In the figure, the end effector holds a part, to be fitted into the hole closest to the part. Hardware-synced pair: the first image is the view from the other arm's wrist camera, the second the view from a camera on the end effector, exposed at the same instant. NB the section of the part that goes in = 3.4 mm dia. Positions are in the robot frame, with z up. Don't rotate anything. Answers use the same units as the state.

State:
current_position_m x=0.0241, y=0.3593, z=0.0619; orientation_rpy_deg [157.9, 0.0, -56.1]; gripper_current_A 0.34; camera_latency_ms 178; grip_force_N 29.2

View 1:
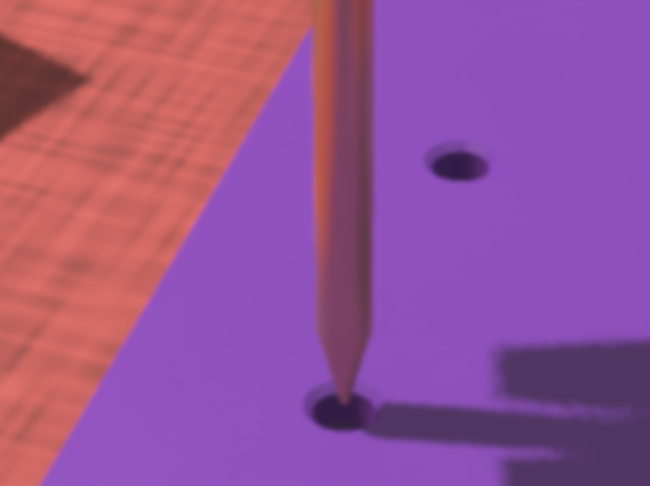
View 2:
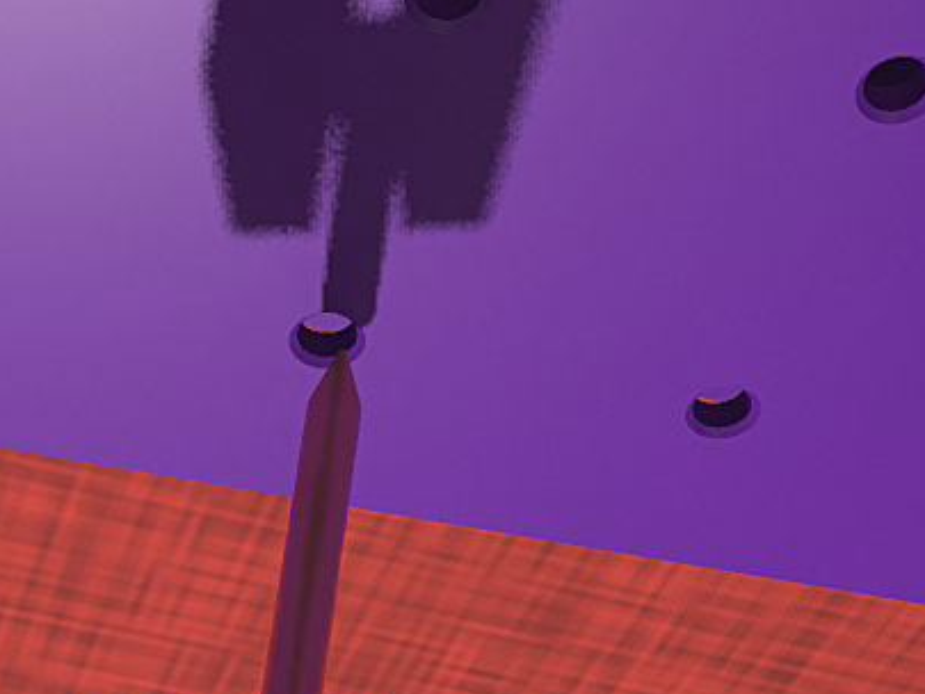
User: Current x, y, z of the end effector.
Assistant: x=0.0241, y=0.3593, z=0.0619

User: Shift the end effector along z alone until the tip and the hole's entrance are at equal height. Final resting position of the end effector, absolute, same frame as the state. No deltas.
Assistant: x=0.0241, y=0.3593, z=0.0608

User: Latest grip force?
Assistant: 29.2 N
